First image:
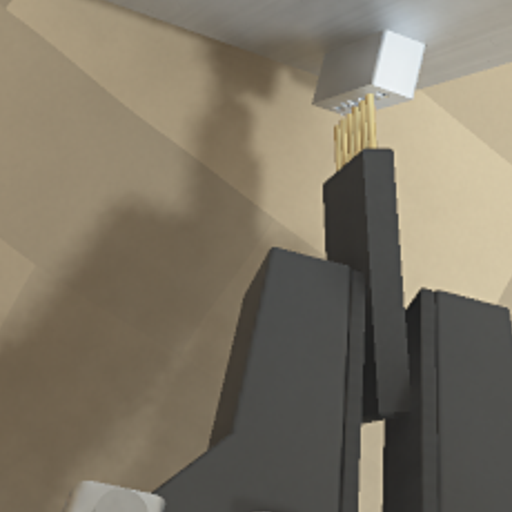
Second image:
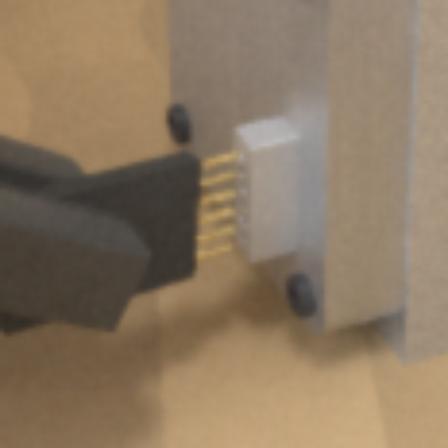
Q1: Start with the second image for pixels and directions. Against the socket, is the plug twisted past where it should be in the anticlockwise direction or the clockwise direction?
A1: anticlockwise
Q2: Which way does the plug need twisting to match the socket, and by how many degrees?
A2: Clockwise, 8°
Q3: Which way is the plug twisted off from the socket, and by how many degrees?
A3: Counterclockwise, 8°
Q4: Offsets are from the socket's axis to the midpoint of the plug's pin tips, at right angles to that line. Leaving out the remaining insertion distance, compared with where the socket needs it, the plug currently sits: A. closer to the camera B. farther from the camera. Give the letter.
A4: B
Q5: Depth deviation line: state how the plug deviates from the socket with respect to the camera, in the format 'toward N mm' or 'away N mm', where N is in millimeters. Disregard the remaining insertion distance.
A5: away 0.7 mm
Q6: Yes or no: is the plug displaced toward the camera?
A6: No
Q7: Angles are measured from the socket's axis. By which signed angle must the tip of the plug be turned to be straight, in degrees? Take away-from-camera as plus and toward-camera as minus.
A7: -17°
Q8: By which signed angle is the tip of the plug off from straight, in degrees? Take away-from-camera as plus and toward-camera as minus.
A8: +17°
